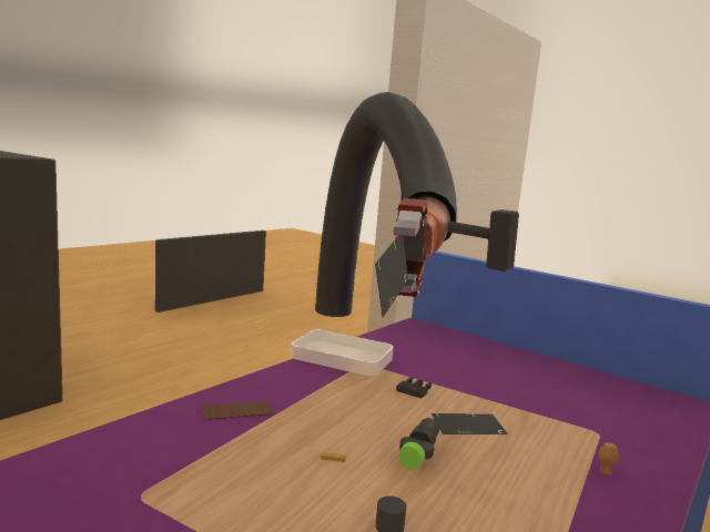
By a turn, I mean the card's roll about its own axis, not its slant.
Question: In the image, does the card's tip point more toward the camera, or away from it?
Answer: Toward
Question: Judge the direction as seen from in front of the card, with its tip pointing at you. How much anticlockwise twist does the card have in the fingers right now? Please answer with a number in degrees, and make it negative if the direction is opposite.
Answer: 8
